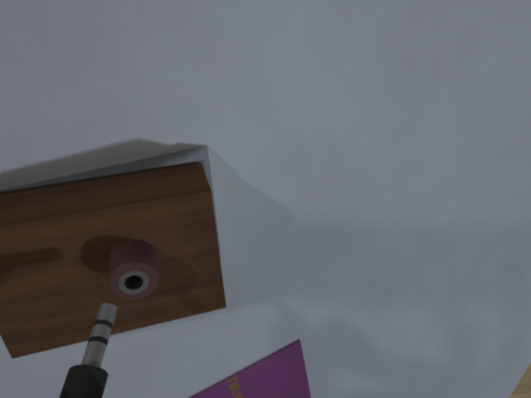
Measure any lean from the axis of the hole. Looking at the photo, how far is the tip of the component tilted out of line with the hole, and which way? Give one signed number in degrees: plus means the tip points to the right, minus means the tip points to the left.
13°

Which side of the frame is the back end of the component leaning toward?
Left

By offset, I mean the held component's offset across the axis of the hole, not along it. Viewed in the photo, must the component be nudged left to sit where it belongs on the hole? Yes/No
No

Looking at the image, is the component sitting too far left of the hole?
Yes

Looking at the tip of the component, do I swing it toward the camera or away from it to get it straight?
Away

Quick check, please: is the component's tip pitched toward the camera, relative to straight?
Yes
